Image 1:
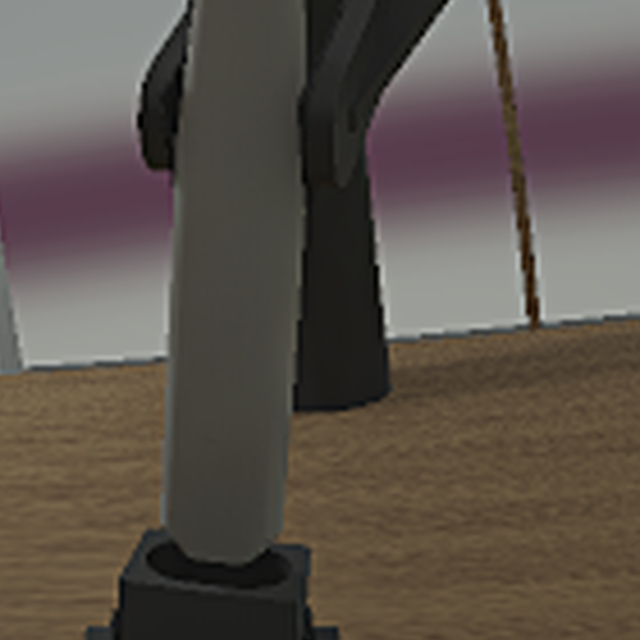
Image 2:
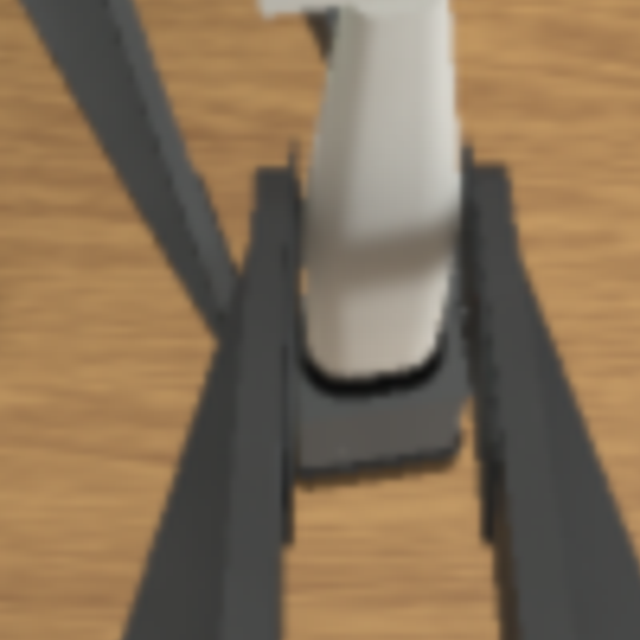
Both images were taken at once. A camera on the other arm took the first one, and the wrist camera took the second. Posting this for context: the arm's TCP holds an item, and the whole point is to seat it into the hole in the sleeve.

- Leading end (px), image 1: [219, 552]
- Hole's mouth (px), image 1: [219, 563]
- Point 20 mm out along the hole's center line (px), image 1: [227, 415]
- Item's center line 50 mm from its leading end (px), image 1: [241, 156]
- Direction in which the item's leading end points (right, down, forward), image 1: [-0.04, 0.98, 0.18]
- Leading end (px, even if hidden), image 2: [371, 342]
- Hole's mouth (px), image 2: [371, 347]
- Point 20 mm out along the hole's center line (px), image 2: [374, 307]
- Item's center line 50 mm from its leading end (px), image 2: [380, 222]
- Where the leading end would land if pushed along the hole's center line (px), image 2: [371, 345]
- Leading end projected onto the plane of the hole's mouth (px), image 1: [218, 564]

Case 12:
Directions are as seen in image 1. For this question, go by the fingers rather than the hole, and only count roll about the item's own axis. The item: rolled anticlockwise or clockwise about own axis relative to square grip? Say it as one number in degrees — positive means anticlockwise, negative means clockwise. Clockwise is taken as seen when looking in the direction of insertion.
8
